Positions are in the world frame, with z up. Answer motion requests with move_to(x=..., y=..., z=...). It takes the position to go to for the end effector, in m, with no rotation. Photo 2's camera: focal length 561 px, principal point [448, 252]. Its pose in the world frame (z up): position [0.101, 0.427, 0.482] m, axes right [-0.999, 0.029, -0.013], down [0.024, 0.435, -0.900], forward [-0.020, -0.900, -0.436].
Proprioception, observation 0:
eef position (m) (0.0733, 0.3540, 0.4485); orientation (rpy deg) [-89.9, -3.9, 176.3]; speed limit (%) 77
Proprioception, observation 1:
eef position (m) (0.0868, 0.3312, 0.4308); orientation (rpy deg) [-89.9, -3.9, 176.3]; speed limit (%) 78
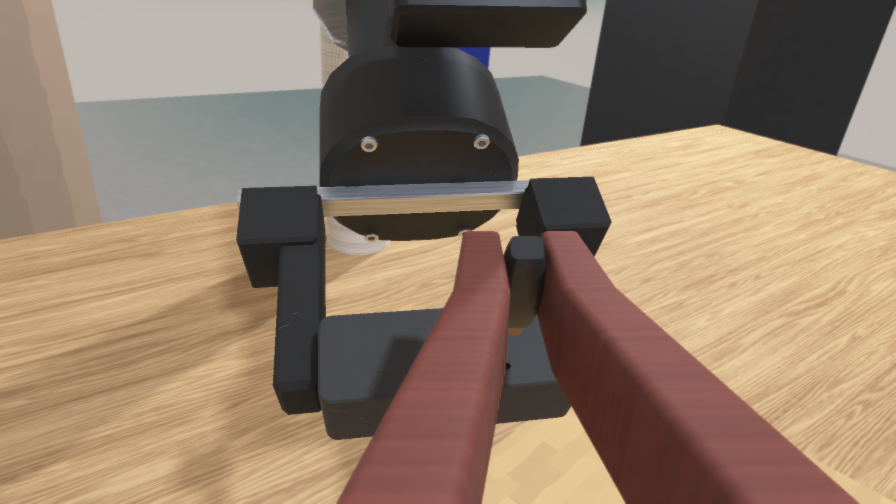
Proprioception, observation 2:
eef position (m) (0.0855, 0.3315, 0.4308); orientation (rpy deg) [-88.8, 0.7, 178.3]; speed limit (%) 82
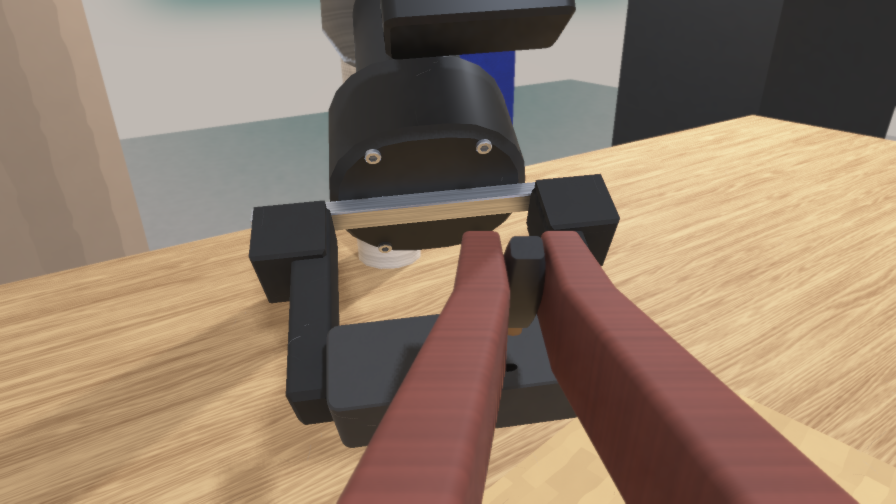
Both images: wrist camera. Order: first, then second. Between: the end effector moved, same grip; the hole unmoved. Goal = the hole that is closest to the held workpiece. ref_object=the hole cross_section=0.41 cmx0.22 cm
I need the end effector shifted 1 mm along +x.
move_to(x=0.0865, y=0.3315, z=0.4308)
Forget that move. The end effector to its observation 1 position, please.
move_to(x=0.0868, y=0.3312, z=0.4308)
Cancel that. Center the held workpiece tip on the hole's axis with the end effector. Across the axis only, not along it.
move_to(x=0.0848, y=0.3307, z=0.4312)
